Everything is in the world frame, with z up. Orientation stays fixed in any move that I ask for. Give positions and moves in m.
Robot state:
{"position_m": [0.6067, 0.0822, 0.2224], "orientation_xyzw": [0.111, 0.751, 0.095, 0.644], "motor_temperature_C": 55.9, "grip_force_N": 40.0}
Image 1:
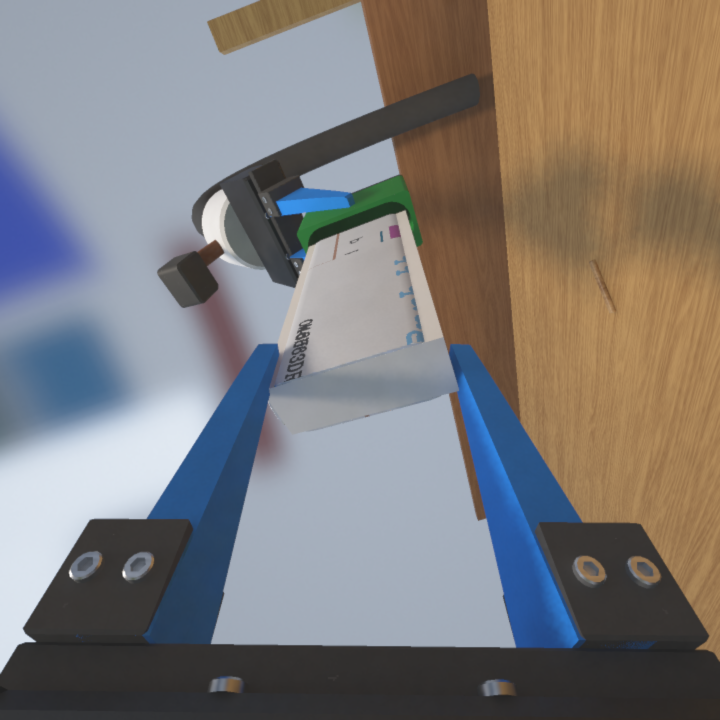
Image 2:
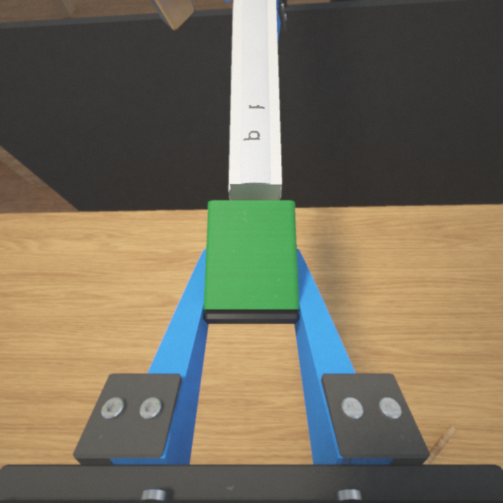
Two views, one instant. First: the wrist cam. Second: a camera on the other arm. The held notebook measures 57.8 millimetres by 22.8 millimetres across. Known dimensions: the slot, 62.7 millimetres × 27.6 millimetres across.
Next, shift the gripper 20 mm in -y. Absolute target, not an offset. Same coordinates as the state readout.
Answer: [0.6067, 0.0622, 0.2224]
